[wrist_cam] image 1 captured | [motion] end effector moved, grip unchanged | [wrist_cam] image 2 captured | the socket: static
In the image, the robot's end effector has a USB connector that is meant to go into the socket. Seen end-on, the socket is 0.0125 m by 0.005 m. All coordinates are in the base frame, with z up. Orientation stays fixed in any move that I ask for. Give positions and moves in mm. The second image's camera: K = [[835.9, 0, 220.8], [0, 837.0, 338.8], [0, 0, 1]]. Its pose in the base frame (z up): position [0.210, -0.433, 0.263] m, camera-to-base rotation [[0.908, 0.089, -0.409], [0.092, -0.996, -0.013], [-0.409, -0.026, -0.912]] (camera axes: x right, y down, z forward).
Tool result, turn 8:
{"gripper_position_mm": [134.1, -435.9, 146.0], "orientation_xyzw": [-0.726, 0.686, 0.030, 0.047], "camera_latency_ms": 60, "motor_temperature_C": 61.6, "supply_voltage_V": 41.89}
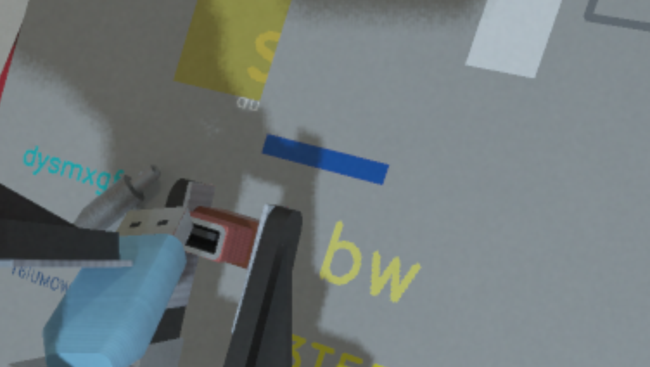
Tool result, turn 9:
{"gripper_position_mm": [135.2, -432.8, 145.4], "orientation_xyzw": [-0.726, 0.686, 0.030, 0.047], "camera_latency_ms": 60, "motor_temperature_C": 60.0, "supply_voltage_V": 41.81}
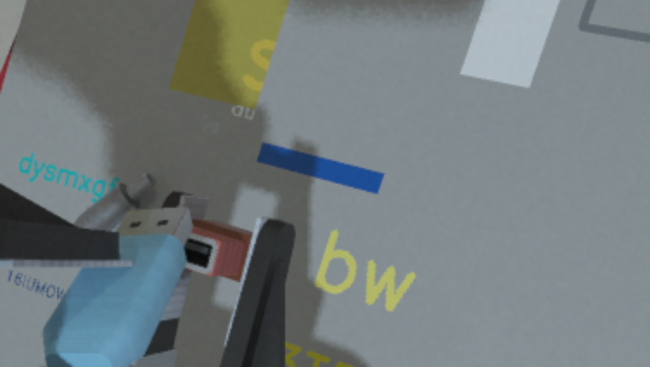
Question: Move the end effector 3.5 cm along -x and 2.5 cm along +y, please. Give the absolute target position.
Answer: [100.2, -407.8, 145.4]

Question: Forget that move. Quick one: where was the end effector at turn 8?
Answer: [134.1, -435.9, 146.0]

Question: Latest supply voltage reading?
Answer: 41.81 V
